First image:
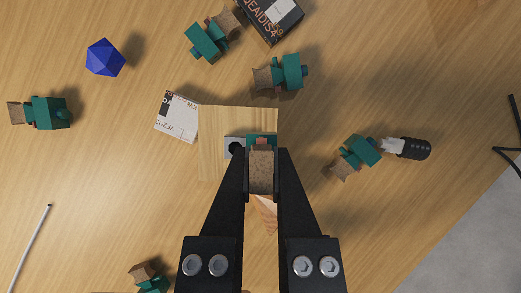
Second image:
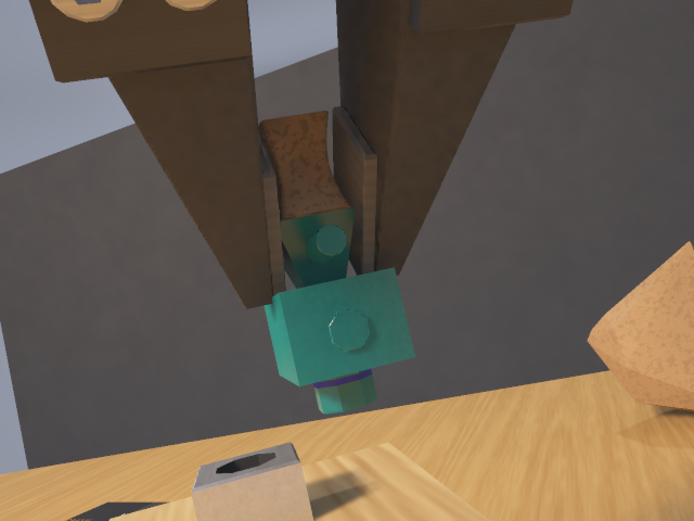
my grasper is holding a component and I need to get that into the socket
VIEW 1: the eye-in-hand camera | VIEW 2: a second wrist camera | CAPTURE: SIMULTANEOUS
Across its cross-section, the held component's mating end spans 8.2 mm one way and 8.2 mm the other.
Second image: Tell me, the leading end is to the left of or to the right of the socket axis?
right

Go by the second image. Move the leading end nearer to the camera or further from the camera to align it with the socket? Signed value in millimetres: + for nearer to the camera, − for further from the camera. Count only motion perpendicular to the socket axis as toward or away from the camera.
+1

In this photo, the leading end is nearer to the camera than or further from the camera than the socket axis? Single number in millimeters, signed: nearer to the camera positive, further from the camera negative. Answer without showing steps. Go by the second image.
-1
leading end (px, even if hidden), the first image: (261, 151)
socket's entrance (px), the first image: (235, 148)
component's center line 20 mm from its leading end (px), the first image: (261, 159)
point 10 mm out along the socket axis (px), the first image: (233, 151)
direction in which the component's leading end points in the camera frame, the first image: [0.01, -0.20, 0.98]
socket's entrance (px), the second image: (246, 462)
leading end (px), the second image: (348, 406)
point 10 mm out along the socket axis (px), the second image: (231, 393)
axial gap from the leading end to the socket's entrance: 4 mm
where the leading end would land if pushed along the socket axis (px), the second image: (354, 433)
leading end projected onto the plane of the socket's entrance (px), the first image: (261, 149)

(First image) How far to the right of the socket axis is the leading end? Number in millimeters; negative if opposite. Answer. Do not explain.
+16

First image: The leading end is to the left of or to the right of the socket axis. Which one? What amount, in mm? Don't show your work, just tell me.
16 mm right
